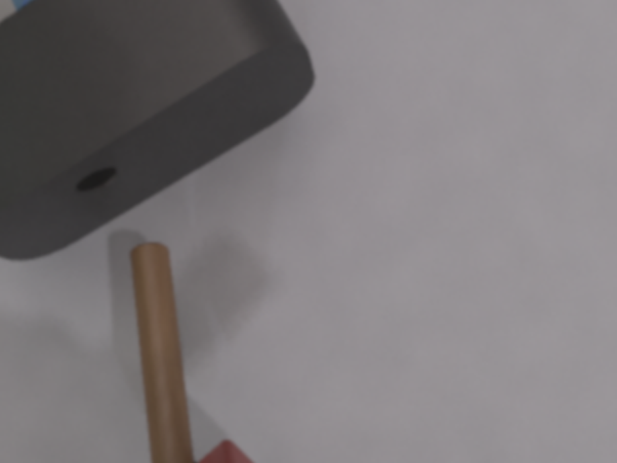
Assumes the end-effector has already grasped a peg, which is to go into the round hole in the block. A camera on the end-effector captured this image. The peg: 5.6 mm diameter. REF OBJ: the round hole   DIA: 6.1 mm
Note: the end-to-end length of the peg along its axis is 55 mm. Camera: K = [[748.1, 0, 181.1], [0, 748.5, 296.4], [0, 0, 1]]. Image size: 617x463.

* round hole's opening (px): [97, 181]
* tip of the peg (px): [149, 248]
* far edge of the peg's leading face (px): [151, 254]
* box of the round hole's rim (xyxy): [76, 168, 117, 193]
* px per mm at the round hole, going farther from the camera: 2.8
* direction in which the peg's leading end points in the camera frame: [-0.12, -0.94, 0.31]
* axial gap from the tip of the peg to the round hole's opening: 11 mm
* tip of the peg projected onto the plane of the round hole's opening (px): [116, 183]

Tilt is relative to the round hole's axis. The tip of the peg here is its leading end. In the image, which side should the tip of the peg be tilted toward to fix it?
Left

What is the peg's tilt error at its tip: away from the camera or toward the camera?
The tip is off by 7° away from the camera.

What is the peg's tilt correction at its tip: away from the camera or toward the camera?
The tip needs 7° toward the camera.

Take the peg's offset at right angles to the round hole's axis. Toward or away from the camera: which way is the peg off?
Away from the camera

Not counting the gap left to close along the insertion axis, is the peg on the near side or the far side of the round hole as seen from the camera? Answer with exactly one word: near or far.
far
